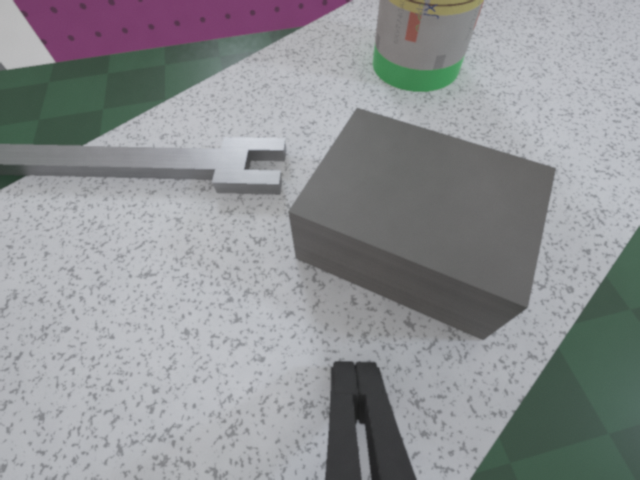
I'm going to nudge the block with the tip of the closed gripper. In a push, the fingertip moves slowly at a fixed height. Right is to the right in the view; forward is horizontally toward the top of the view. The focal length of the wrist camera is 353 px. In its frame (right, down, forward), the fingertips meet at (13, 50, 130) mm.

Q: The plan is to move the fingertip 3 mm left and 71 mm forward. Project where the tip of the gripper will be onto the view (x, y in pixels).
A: (341, 217)

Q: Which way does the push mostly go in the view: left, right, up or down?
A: up

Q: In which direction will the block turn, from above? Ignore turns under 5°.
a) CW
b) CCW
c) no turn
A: a
